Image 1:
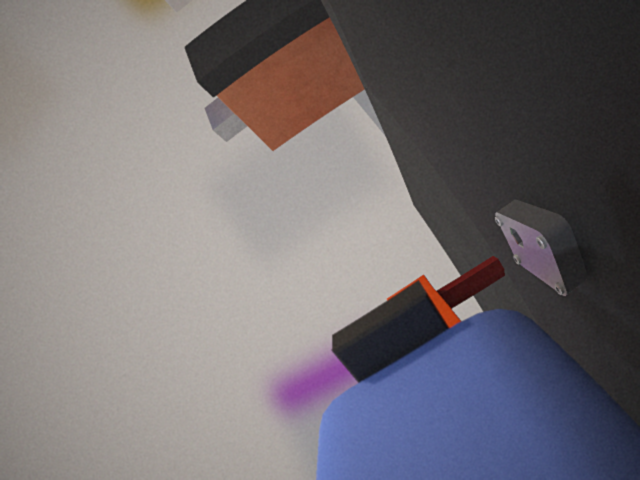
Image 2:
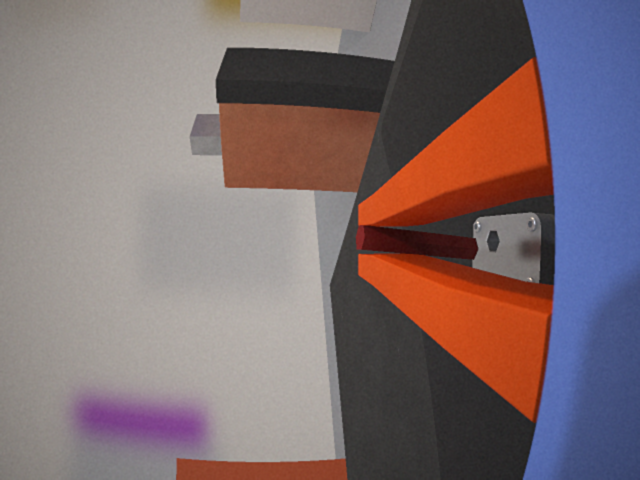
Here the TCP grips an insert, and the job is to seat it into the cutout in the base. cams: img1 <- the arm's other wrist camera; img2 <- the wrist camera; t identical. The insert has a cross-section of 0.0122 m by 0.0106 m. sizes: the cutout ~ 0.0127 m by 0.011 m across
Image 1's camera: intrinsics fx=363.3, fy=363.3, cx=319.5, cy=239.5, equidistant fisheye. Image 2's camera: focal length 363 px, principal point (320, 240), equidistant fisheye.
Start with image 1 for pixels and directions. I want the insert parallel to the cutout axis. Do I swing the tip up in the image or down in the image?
Up
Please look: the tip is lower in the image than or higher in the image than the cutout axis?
Lower
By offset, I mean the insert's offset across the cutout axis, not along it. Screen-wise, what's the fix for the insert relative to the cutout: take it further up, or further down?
Take it further up on the screen.
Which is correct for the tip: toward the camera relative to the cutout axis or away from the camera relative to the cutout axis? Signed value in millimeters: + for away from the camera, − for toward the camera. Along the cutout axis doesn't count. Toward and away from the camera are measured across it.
-3.9
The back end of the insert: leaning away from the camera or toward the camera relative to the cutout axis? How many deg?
5° toward
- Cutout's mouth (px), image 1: (516, 237)
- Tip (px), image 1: (499, 265)
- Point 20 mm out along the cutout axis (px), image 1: (487, 258)
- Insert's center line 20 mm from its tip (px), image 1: (467, 285)
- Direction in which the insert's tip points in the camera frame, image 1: [0.86, -0.50, -0.09]
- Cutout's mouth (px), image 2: (492, 241)
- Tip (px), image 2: (471, 248)
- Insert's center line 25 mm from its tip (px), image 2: (428, 244)
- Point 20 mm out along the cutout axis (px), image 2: (461, 240)
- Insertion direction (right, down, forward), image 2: [0.99, 0.02, 0.14]
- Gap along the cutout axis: 17.7 mm
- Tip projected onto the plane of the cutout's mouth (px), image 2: (499, 249)
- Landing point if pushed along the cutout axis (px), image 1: (525, 247)
